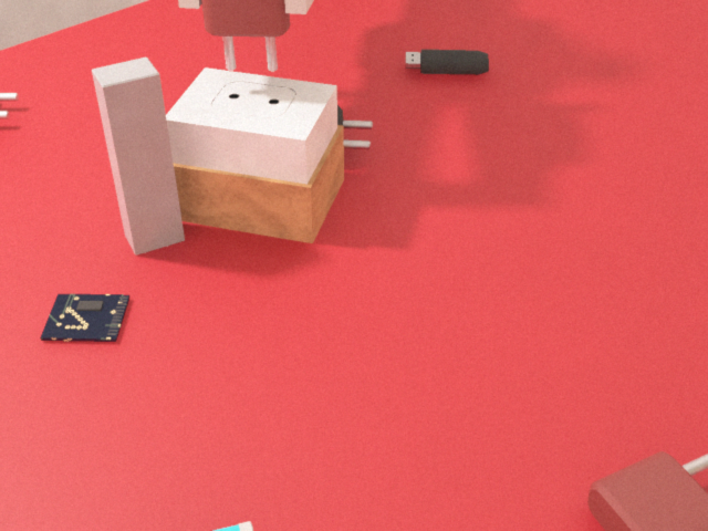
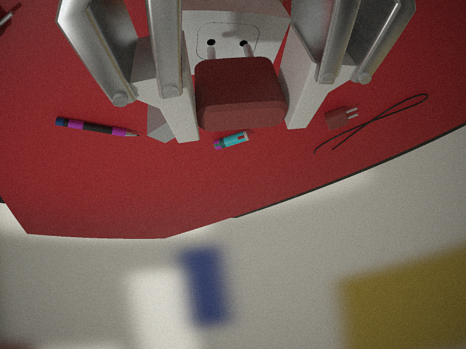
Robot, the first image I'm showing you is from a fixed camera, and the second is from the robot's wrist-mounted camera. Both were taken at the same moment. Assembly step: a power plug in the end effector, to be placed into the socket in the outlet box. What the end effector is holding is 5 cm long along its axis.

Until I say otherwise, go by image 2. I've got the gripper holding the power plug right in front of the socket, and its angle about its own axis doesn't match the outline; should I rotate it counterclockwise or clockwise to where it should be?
Rotate it 9° clockwise.

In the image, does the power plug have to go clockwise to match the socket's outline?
Yes.

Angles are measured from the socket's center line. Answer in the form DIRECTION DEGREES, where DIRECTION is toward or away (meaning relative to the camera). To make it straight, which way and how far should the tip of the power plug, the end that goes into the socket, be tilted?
toward 4

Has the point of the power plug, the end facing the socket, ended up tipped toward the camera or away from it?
Away from it

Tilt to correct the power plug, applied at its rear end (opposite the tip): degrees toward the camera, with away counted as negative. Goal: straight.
-4°

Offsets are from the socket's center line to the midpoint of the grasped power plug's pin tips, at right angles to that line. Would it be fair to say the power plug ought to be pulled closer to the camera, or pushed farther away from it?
pushed

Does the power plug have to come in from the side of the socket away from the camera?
No
